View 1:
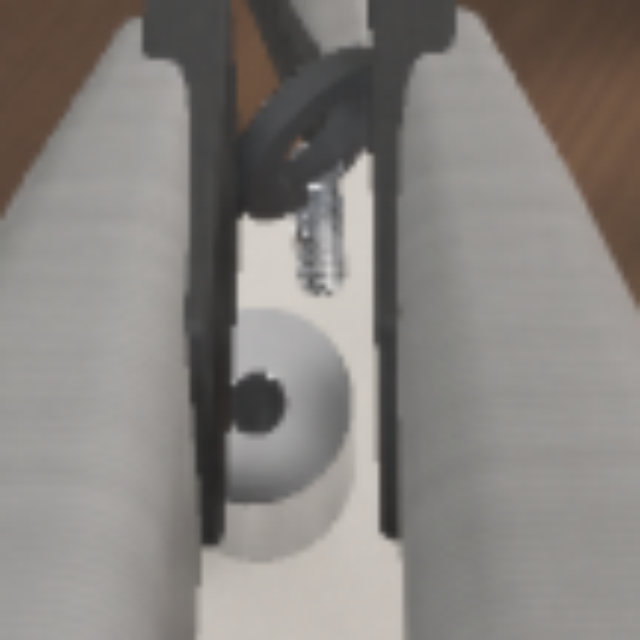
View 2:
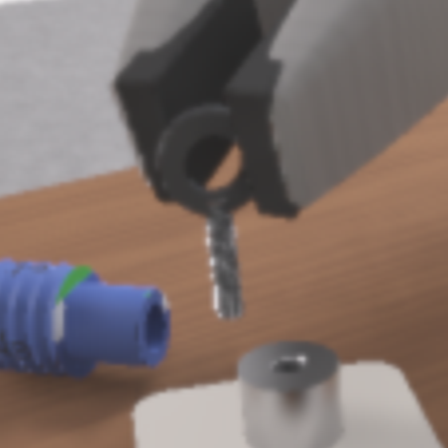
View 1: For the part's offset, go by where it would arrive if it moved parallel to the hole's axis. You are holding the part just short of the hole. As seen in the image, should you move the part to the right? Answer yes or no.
No

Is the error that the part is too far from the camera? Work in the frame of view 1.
Yes
